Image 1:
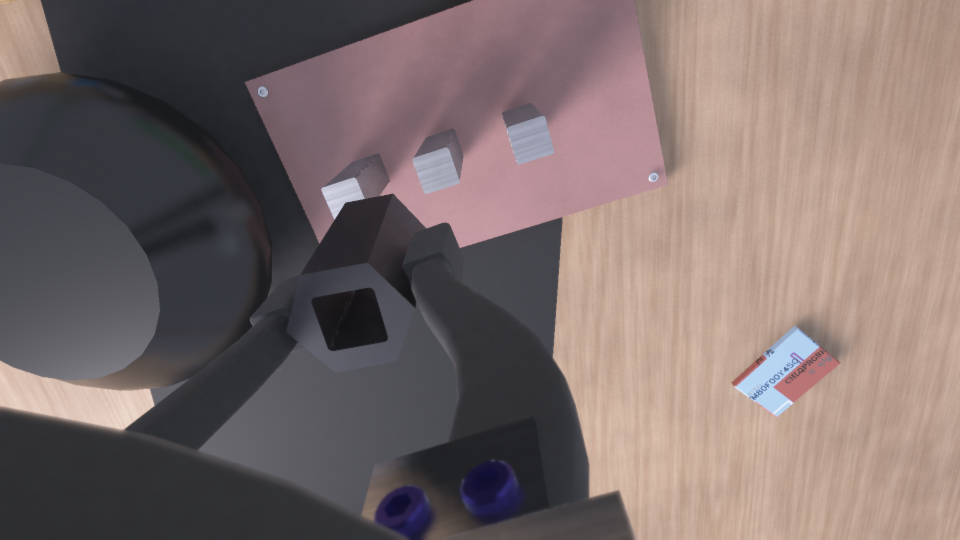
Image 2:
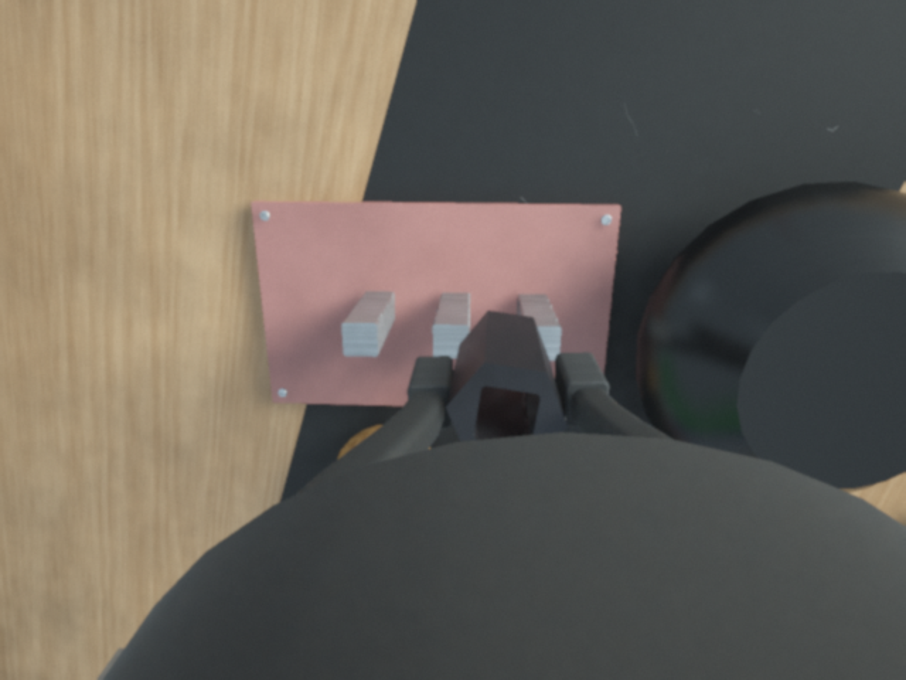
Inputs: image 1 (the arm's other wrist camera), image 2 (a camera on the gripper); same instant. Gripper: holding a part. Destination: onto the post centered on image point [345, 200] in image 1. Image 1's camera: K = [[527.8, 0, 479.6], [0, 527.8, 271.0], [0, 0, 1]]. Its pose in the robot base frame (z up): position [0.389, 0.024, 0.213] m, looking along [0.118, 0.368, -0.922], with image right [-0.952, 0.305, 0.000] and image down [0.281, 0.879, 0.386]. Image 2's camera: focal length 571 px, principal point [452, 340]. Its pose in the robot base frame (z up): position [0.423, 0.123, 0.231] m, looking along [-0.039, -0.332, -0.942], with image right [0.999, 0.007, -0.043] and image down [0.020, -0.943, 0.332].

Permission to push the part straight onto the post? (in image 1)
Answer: Not yet. Swing the part's back end 3 deg left and 2 deg up in the image, pivoting on its leading end. Roll it 7 deg counterclockwise, as seen from its back end. Shift the part 17 mm left and 3 mm up in the image. Then guide it straight on.
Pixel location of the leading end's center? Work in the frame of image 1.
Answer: [380, 236]
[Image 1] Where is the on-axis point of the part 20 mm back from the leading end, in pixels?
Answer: [370, 264]
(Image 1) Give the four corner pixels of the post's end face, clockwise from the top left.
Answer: [320, 188], [355, 176], [370, 211], [335, 222]
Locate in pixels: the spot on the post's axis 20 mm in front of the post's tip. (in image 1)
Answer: [330, 217]
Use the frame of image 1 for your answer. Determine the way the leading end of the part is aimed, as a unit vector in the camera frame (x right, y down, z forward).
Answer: [-0.04, -0.42, 0.91]
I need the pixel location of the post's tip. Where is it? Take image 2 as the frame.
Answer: [542, 343]
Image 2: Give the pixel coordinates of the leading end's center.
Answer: [504, 351]
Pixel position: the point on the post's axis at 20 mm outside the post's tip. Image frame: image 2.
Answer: [548, 364]
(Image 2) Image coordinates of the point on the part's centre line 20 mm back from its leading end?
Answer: [504, 373]
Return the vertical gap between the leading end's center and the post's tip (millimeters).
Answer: 29 mm
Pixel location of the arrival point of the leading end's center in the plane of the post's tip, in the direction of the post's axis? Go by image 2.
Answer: [500, 321]
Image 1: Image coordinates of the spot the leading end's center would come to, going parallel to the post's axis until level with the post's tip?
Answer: [395, 208]
